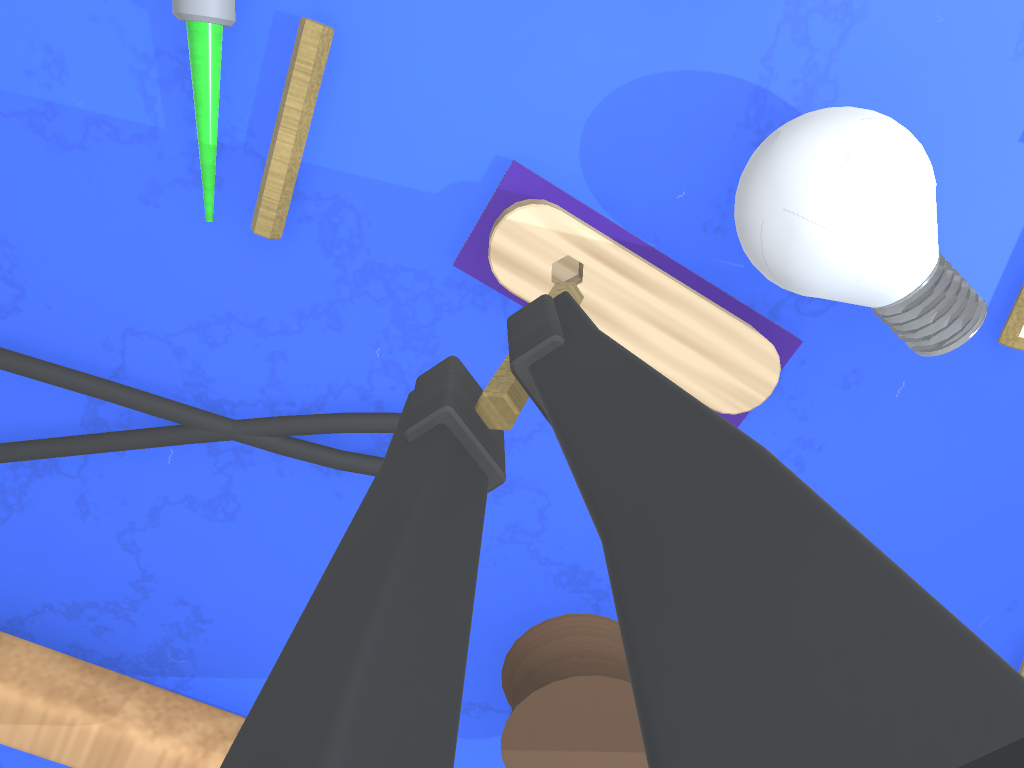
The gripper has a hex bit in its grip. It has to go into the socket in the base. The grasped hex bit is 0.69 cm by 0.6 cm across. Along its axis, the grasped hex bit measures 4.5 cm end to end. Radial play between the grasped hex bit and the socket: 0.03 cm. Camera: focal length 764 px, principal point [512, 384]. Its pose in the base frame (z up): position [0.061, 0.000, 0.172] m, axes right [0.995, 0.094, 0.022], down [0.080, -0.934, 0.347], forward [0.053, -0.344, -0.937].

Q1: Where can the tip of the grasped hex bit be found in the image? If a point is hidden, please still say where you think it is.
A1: [566, 296]
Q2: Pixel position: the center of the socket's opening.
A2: [567, 273]
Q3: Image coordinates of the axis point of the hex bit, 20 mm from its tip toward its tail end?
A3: [540, 339]
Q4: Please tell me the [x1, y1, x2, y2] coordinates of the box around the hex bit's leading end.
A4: [552, 283, 581, 308]
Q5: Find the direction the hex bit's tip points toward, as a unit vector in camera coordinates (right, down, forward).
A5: [0.28, -0.46, 0.84]
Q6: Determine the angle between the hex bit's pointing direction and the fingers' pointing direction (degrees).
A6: 19 degrees
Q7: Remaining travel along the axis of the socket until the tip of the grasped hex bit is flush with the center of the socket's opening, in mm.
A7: Hard to tell from nearly end-on: roughly 4 to 21 mm. A side view would help.
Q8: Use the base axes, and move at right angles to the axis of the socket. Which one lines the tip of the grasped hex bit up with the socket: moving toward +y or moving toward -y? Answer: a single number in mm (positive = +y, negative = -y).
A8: 1
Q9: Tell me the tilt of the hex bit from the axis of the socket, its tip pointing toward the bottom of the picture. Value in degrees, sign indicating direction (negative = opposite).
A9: -8
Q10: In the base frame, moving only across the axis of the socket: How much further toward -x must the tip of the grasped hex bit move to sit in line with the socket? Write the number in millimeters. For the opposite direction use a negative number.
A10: -2
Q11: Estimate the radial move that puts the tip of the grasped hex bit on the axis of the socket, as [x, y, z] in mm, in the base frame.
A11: [1.7, 0.6, 0.0]
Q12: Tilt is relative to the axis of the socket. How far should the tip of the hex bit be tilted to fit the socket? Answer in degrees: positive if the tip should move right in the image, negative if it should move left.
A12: -18°
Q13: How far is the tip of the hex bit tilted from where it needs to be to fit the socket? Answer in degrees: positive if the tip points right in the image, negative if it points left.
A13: +18°
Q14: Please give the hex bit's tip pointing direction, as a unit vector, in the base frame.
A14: [0.29, 0.17, -0.94]
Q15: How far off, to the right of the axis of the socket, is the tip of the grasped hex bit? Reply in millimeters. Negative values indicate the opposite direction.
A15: -2
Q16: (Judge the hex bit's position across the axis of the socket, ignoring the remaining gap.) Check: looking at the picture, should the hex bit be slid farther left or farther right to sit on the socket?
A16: Farther right
